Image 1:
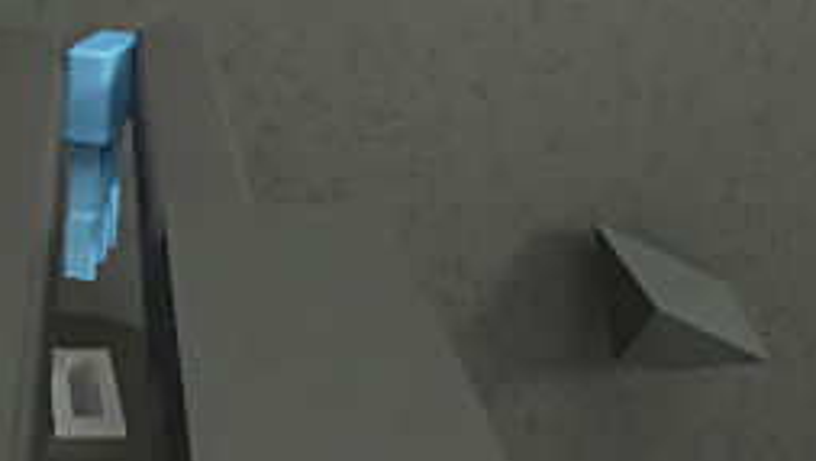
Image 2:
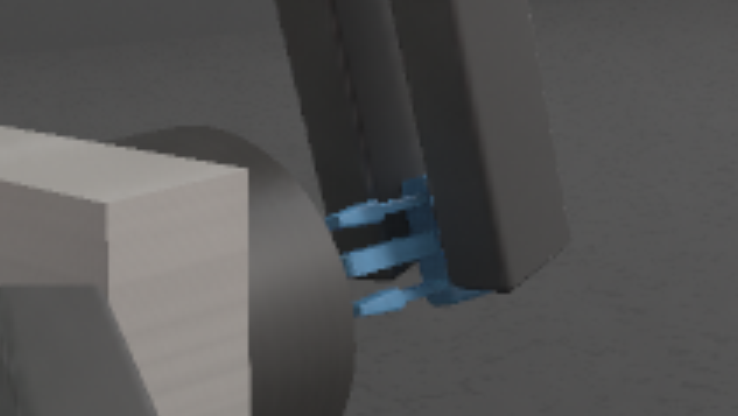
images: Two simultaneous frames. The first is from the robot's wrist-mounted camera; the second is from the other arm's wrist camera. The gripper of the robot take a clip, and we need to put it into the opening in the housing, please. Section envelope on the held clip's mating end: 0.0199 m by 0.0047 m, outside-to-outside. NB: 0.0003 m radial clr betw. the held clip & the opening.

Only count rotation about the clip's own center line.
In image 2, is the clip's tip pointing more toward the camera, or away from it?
Toward

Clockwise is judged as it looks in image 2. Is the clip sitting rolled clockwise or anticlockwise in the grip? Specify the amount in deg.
Anticlockwise, 13°
